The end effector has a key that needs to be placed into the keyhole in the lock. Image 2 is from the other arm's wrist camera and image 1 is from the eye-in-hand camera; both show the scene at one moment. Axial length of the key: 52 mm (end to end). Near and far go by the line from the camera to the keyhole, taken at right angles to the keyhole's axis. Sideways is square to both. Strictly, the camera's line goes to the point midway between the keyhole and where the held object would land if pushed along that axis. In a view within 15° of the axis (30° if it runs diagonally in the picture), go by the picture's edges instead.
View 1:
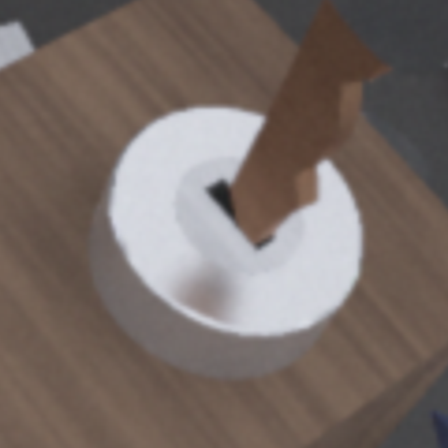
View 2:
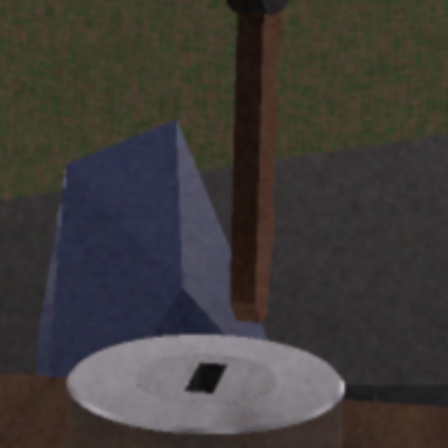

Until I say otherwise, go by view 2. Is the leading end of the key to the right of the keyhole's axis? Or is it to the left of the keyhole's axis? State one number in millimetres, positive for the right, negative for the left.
5
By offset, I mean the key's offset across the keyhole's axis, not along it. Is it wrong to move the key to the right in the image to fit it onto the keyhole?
Yes
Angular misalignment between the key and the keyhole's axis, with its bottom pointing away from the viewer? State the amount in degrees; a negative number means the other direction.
0
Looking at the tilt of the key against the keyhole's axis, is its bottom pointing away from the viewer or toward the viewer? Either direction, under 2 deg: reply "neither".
neither
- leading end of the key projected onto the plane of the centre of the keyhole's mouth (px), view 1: (238, 259)
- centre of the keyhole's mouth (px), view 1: (239, 214)
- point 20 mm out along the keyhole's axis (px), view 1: (301, 99)
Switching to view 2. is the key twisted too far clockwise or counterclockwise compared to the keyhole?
clockwise
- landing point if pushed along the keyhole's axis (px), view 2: (250, 367)
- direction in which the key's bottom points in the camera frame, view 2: [-0.03, 0.98, 0.19]
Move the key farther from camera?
No
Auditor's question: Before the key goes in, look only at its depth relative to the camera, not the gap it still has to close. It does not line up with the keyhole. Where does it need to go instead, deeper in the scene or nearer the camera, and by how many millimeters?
Nearer the camera, 4 mm
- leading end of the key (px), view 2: (251, 318)
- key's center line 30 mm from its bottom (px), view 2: (259, 37)
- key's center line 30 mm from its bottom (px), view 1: (357, 42)
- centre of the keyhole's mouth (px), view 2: (206, 378)
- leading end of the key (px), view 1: (254, 230)
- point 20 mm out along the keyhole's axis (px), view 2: (210, 191)
